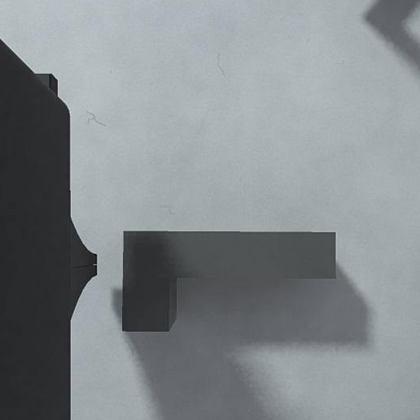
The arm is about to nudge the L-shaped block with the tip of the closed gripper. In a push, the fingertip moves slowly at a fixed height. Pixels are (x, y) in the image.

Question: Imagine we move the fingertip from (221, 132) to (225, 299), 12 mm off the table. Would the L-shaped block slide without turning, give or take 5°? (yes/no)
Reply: no
